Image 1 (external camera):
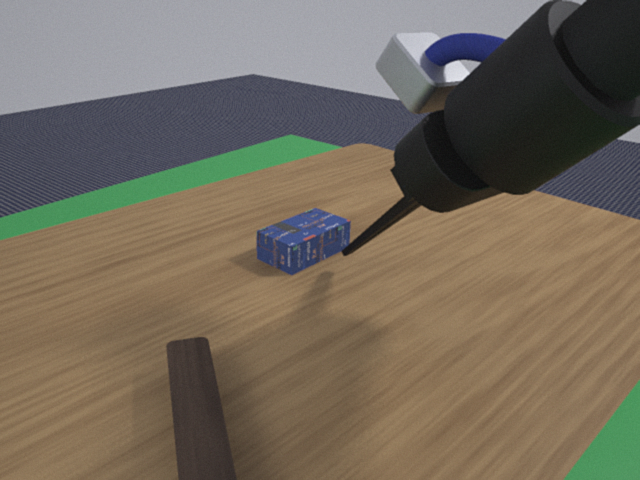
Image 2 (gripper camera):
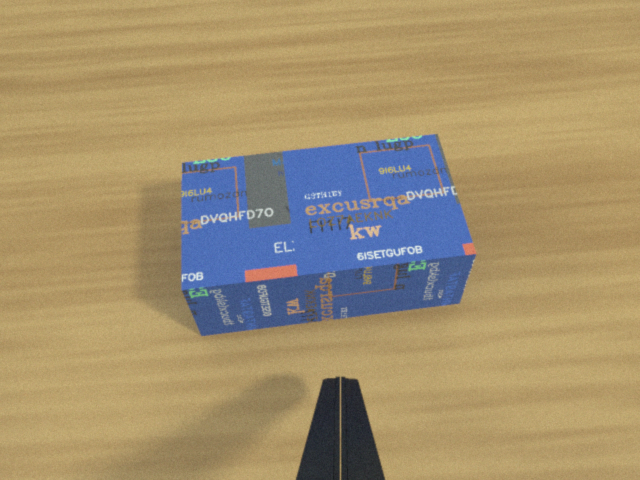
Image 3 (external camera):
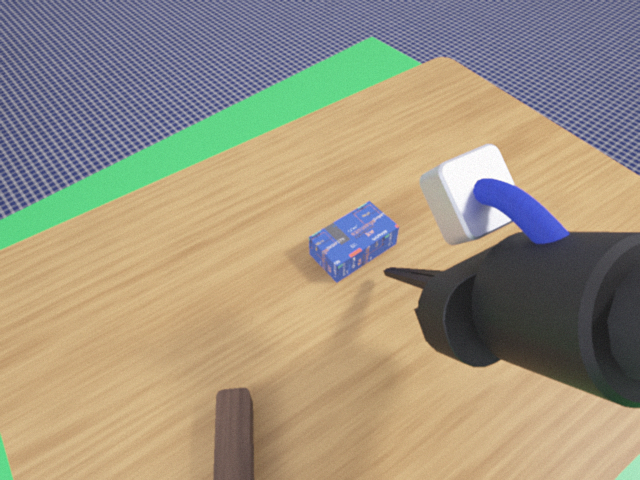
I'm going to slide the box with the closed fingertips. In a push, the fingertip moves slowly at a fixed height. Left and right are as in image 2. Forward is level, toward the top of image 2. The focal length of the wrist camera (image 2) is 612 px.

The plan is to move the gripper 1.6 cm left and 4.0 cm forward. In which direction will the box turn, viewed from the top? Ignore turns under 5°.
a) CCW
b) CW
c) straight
b
